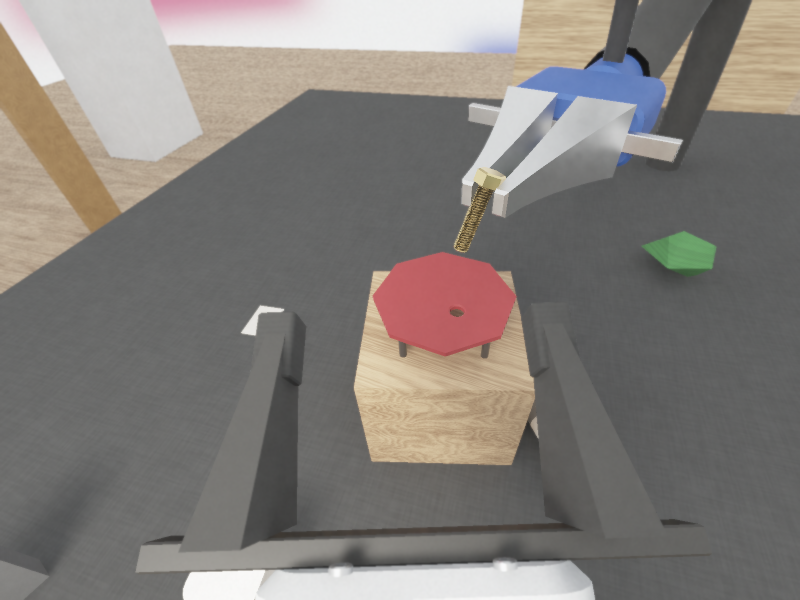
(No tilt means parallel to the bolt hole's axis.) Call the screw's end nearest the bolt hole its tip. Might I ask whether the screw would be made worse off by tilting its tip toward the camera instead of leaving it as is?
Yes

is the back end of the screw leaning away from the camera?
yes

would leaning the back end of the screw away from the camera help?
no

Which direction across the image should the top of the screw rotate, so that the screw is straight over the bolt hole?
Left

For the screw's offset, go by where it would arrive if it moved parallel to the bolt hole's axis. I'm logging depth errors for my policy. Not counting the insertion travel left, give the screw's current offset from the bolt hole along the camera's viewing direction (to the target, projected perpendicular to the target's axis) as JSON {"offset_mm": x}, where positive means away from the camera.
{"offset_mm": -4.0}

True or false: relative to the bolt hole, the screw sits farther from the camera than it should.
False

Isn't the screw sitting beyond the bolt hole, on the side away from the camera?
No
